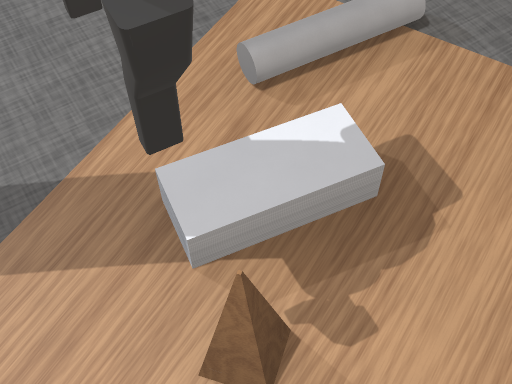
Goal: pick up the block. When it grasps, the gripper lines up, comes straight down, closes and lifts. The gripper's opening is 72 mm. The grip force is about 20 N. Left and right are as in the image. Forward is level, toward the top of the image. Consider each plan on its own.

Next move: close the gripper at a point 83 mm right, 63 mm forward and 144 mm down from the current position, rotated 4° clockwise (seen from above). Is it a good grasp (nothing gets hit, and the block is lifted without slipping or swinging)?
No.

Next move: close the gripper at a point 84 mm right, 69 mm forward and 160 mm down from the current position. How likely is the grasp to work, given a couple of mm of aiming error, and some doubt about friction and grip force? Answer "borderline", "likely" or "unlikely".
likely

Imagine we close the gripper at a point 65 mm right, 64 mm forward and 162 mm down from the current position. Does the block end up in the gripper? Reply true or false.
true

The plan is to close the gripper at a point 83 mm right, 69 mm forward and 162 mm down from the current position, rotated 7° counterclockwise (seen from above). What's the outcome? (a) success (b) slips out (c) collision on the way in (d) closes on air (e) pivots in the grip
a

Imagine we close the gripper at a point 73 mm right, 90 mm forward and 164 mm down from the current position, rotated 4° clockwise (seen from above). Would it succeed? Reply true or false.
false

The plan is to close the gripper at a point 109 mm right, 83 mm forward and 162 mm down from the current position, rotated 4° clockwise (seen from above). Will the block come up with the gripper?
Yes.

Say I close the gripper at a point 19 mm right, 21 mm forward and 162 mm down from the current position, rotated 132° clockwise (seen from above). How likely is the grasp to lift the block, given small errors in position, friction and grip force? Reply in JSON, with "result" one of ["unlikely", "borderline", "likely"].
{"result": "unlikely"}

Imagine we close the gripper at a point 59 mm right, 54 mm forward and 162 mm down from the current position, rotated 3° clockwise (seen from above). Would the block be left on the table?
No.

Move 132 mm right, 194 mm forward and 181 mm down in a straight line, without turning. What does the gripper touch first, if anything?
The steel rod

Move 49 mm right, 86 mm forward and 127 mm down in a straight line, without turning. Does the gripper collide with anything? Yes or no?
No

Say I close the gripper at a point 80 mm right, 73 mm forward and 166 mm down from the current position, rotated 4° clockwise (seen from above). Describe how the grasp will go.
It's held firmly, and lifts cleanly.
